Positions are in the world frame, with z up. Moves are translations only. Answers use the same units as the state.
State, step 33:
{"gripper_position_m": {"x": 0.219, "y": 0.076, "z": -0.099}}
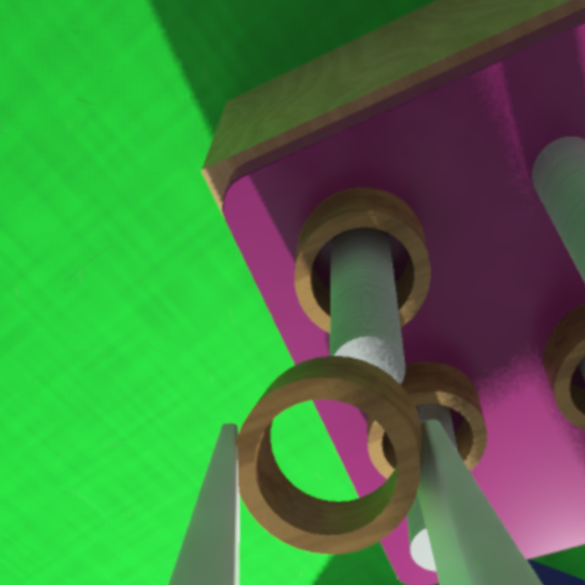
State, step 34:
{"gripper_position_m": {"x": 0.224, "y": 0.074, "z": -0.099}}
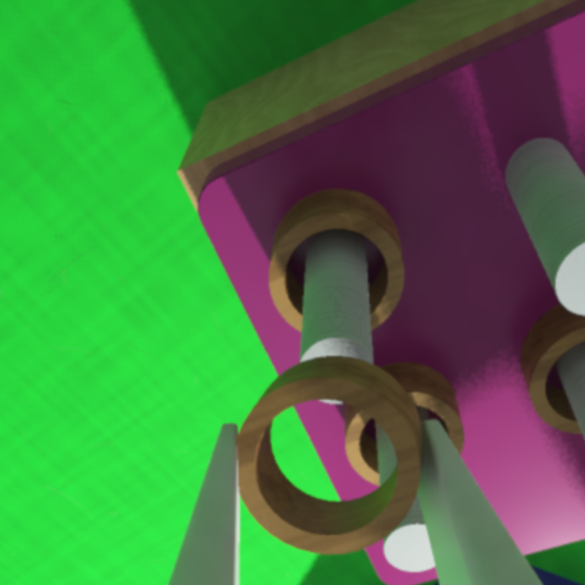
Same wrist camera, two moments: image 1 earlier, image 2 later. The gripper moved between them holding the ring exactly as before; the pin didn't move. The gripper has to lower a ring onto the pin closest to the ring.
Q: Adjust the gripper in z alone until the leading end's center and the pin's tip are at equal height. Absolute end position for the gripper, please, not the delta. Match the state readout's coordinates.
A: {"x": 0.224, "y": 0.074, "z": -0.114}
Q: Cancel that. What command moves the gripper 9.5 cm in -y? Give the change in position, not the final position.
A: {"x": 0.000, "y": -0.095, "z": 0.000}
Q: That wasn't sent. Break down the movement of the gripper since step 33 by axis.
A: {"x": 0.005, "y": -0.002, "z": 0.000}
